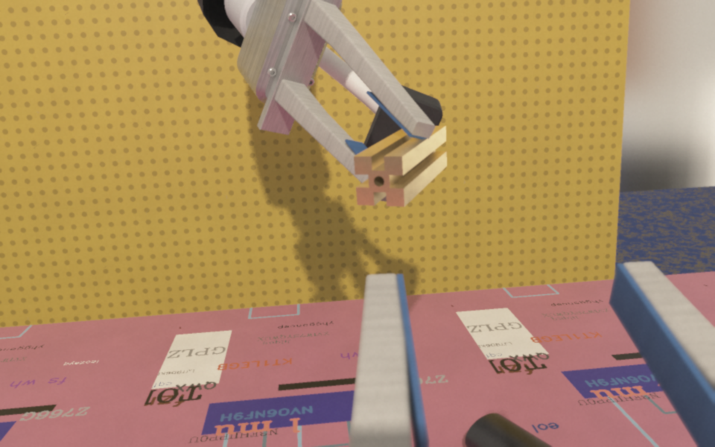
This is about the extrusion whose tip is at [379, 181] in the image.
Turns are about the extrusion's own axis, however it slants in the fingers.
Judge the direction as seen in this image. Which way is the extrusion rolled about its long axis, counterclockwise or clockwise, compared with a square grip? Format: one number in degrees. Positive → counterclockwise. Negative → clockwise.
+29
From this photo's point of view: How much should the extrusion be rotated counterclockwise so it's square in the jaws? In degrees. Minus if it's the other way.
-29
